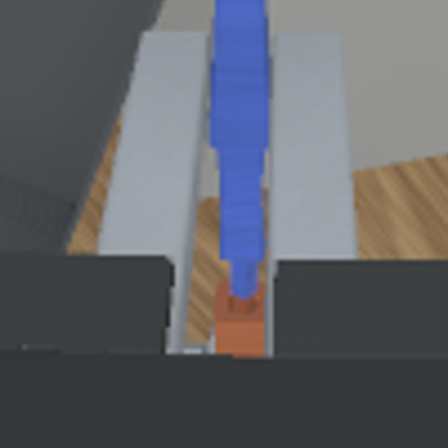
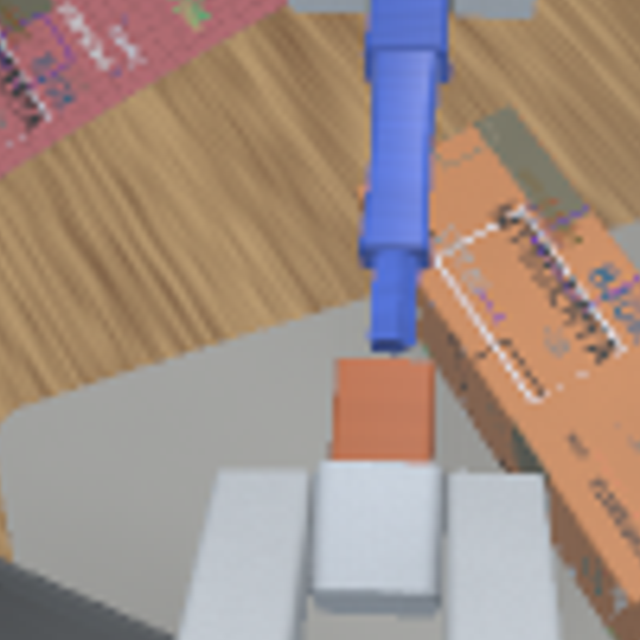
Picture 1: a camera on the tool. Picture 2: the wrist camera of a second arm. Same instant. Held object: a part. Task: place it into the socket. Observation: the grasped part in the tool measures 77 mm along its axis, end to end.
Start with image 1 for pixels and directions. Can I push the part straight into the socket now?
Yes. It's lined up and straight, so guide it straight in.
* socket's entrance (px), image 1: (243, 302)
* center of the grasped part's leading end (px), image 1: (243, 289)
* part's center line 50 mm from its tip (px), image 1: (240, 73)
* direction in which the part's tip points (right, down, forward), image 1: [-0.04, 0.81, 0.58]
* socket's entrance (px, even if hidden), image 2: (387, 375)
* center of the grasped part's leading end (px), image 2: (389, 346)
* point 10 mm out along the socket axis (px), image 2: (392, 295)
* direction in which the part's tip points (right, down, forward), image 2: [-0.04, 0.98, -0.21]
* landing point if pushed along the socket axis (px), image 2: (388, 375)
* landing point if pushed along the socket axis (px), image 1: (243, 302)
